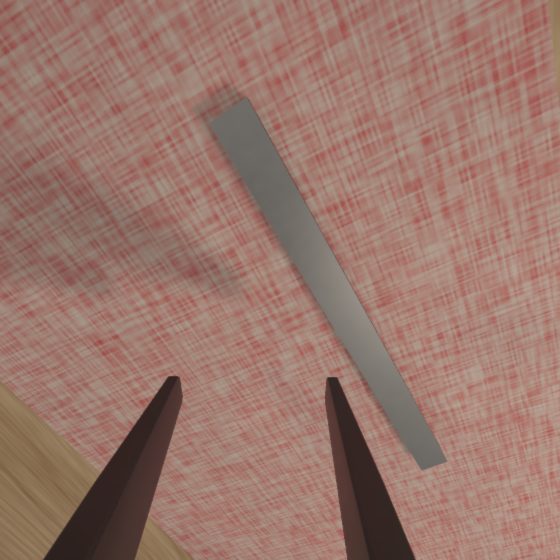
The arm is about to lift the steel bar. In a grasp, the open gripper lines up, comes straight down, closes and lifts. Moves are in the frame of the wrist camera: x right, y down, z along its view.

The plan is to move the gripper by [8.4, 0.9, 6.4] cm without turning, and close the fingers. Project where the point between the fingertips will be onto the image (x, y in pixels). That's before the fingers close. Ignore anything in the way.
[395, 368]

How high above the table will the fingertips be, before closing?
0.5 cm

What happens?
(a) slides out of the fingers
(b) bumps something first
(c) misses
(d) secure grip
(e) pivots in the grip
e

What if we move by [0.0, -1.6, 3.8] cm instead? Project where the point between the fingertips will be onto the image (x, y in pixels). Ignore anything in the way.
[259, 334]

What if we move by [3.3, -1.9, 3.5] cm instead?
[319, 330]
